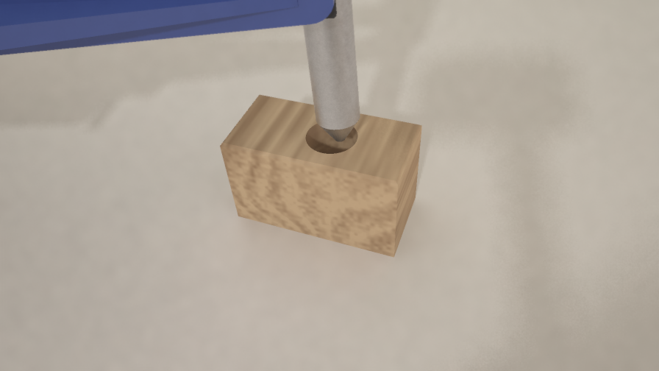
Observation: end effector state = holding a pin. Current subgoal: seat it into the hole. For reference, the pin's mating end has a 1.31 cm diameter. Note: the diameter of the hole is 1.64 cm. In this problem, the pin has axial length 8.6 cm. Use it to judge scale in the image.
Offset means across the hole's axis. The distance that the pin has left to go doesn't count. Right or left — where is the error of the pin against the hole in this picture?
Right
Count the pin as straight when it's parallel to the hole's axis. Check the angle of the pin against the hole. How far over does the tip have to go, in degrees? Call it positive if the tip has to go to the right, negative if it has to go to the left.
-3°
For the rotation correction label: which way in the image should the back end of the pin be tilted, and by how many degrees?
Right, 3°
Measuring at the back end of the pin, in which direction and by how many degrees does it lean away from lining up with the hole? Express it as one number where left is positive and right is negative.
+3°
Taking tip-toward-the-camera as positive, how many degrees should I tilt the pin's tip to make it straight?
-5 degrees
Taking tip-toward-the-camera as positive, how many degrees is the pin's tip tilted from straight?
5 degrees
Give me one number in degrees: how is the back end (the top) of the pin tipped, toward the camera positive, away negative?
-5°
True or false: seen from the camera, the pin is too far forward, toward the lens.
True
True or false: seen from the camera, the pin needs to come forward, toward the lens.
False
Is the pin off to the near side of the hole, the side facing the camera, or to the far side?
near
